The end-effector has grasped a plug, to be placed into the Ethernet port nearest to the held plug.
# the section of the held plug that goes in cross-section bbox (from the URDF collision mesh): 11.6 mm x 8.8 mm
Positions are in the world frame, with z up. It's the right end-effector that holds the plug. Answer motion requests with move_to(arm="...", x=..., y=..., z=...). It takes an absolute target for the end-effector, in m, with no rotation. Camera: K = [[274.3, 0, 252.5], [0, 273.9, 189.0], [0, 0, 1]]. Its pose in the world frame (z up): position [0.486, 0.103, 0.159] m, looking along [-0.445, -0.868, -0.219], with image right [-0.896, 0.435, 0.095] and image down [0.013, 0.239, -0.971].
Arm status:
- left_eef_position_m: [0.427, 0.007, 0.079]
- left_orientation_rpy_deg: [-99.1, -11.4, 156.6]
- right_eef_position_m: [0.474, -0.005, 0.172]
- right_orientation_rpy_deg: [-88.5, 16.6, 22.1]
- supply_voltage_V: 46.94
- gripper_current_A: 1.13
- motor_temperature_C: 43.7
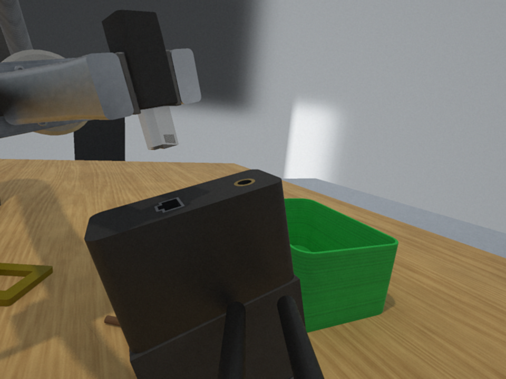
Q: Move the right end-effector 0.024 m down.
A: move_to(arm="right", x=0.474, y=-0.005, z=0.148)
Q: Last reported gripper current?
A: 1.13 A
